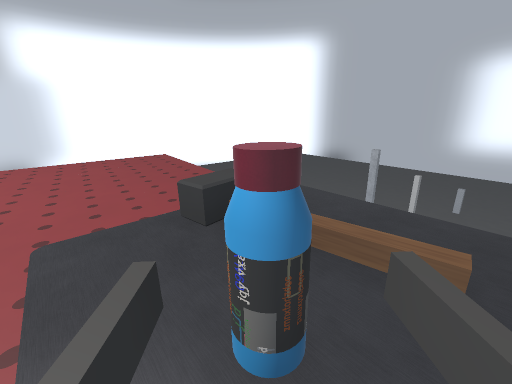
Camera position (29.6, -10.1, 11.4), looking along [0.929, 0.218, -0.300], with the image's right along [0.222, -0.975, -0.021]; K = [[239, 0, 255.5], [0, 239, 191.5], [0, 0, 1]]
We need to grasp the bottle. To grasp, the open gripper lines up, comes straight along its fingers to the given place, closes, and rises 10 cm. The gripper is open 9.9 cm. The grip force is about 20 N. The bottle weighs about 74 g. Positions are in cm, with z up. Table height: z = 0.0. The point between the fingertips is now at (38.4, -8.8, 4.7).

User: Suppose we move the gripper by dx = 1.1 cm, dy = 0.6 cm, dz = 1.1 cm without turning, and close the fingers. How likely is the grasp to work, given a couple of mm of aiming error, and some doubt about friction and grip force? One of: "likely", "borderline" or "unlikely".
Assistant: likely

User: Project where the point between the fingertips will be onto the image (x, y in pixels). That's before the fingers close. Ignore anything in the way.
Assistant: (265, 242)

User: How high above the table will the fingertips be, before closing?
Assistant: 5.7 cm

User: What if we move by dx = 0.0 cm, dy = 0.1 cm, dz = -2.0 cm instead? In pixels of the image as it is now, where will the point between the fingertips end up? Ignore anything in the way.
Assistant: (273, 313)

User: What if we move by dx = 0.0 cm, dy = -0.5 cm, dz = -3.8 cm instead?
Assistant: (285, 345)
